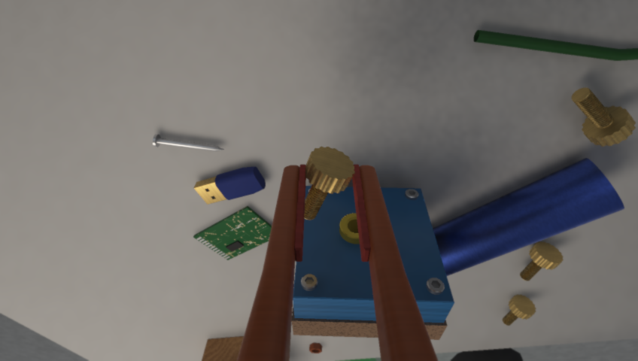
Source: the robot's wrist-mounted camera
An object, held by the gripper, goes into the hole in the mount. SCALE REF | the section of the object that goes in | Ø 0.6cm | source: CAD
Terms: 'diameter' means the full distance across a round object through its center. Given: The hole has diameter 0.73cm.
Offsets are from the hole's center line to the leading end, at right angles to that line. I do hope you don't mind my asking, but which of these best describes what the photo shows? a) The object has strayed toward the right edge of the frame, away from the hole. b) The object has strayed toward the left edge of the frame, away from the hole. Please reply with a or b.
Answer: b
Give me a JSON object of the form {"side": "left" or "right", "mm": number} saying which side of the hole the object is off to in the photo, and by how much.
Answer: {"side": "left", "mm": 18.2}
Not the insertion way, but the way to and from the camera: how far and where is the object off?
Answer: 10.7 mm too close to the camera
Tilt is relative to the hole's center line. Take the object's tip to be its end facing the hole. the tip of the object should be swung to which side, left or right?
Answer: right
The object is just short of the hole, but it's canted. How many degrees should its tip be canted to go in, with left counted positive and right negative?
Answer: -19.2°
